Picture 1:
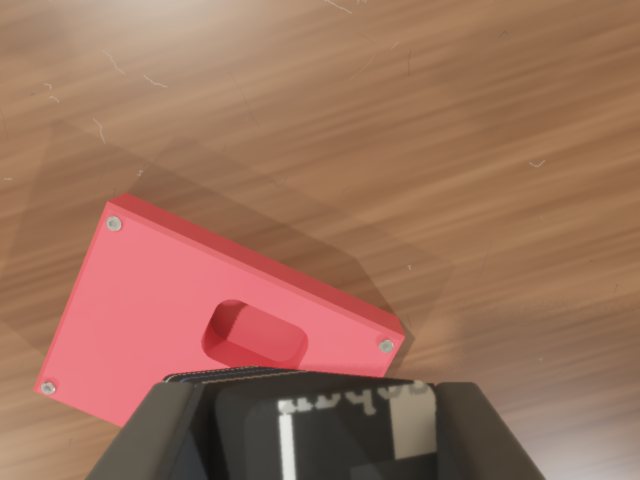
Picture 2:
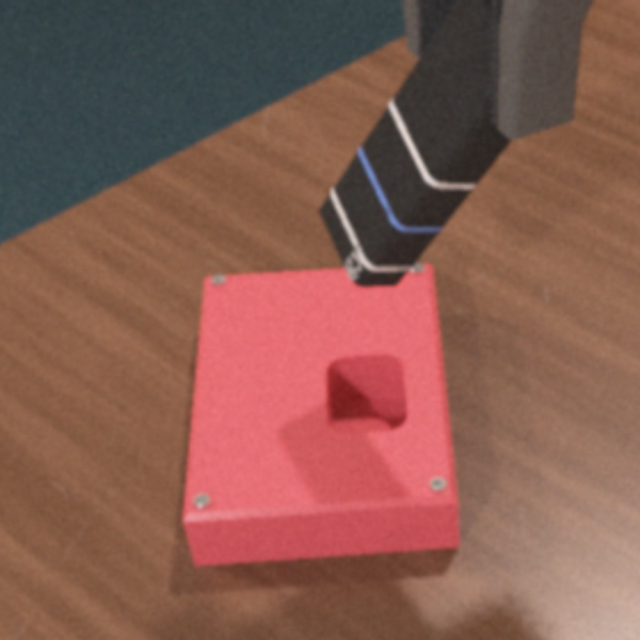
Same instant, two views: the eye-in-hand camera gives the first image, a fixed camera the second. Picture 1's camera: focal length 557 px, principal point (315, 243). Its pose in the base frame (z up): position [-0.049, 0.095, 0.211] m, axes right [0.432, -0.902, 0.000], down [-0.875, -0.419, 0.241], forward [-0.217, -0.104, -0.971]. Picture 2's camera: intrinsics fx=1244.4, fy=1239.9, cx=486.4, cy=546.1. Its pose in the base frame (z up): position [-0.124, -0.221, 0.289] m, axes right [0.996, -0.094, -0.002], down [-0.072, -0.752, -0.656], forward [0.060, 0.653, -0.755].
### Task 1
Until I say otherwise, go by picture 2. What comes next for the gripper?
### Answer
Swing the grasped workpiece's back end 30 deg left and 13 deg away from the camera, pivoting on its tip. Roll it 26 deg clockwise, as seen from its back end. Shift the grasped workpiece 7.2 mm toward the camera. Then slide it straight in.
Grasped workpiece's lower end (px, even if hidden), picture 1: (214, 402)
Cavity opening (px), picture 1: (254, 343)
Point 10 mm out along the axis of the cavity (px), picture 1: (251, 355)
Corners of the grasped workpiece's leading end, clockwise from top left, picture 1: (160, 376), (261, 366), (265, 426), (163, 441)
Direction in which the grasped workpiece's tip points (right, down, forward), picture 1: [-0.38, 0.17, 0.91]
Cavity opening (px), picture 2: (366, 392)
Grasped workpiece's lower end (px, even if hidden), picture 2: (358, 247)
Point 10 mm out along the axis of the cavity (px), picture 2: (363, 368)
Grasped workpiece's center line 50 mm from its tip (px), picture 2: (444, 128)
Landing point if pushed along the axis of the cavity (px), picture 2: (371, 377)
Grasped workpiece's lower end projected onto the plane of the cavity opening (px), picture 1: (238, 330)
